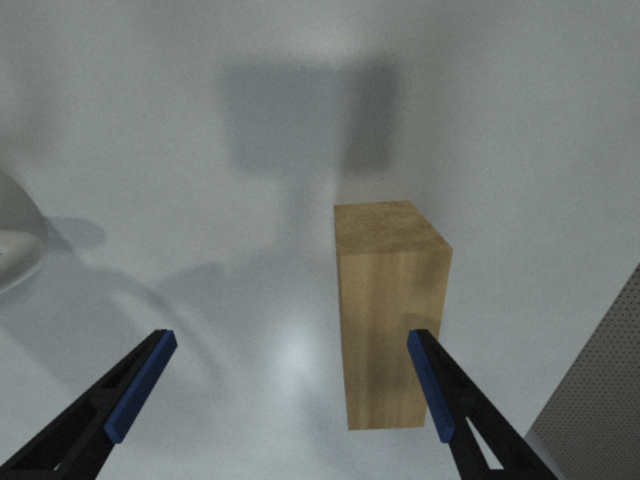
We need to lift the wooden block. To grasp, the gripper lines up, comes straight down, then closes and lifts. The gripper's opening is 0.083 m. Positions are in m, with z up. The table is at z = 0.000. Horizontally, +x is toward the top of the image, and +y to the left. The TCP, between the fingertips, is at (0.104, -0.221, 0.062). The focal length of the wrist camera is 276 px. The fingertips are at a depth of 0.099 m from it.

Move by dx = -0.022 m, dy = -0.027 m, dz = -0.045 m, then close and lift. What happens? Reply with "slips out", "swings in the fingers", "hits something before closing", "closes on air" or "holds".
holds

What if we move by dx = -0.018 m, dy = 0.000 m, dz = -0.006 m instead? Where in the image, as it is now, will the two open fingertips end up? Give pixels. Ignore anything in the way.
(193, 358) and (396, 358)

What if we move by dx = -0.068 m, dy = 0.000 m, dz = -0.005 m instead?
(214, 432) and (384, 431)
